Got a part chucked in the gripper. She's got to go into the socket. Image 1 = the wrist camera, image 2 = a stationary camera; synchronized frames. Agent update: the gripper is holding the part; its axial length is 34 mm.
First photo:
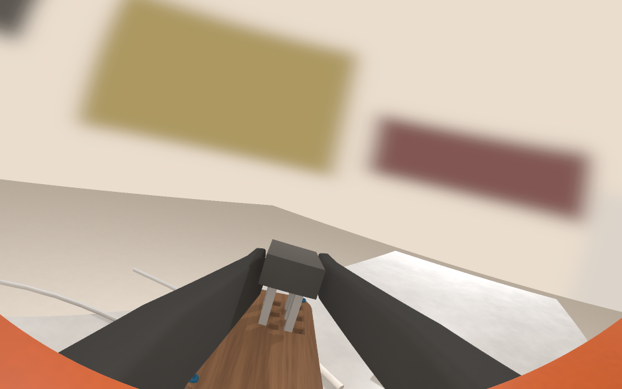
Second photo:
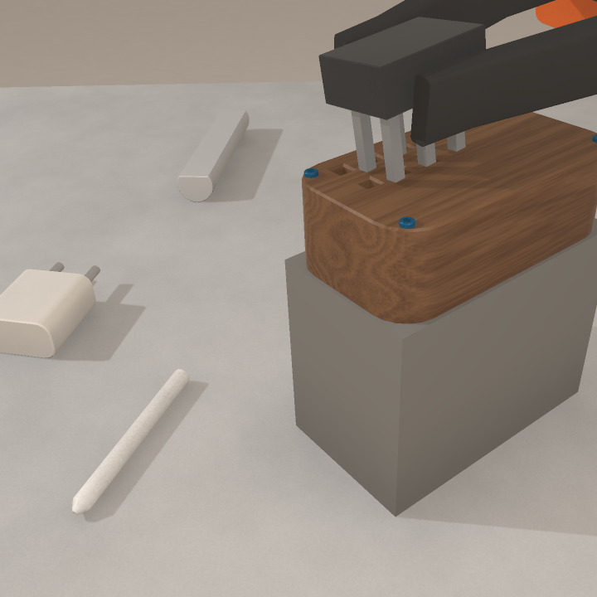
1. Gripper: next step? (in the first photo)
Tilt the part's back end 5° left and 5° towards the camera, pivoting on its leading end. Shift the part 5.2 mm right and 5.4 mm away from the camera. Then push it straight in.
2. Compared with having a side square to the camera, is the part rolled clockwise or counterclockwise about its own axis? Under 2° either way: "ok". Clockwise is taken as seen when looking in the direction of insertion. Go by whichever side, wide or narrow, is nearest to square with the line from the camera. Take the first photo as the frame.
Counterclockwise
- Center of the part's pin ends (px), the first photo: (276, 315)
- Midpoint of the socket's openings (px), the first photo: (286, 315)
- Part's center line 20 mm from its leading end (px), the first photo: (287, 279)
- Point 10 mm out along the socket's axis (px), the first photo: (290, 299)
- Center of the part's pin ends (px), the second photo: (412, 158)
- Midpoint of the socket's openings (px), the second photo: (386, 163)
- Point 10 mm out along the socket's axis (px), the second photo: (386, 131)
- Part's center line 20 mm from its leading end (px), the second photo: (406, 91)
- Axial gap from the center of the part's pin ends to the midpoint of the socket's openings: 2.0 mm
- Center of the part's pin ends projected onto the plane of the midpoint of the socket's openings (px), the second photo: (412, 164)
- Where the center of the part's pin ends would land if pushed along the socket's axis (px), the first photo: (275, 318)
